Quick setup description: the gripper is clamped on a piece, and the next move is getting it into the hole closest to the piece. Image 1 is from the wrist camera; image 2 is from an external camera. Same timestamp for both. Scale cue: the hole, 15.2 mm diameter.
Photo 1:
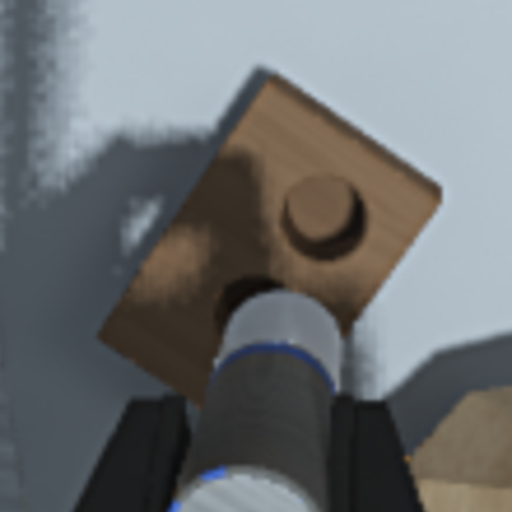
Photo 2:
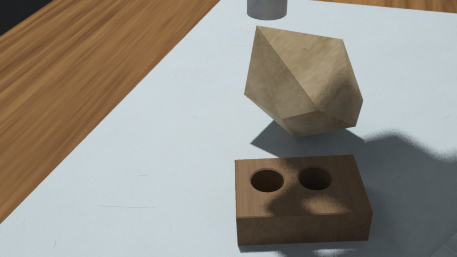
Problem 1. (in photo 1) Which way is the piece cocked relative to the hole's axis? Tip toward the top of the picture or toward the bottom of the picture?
Up
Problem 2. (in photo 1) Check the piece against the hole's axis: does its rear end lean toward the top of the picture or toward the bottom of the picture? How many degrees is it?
4 degrees down
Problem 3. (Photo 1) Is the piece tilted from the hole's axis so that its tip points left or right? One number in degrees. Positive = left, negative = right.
1
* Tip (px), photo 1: [283, 346]
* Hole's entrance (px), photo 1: [323, 220]
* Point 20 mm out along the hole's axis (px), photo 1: [316, 242]
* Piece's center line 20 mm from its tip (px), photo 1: [270, 409]
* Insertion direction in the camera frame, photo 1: [0.00, -0.20, 0.98]
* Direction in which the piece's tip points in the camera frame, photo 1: [-0.02, -0.27, 0.96]
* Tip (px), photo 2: [266, 13]
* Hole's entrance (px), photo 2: [267, 179]
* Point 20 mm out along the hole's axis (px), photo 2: [267, 145]
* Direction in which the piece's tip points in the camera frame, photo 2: [0.01, 0.83, 0.55]
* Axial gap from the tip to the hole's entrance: 80.7 mm
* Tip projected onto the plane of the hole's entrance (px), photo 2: [267, 179]
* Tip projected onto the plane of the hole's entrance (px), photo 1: [323, 220]
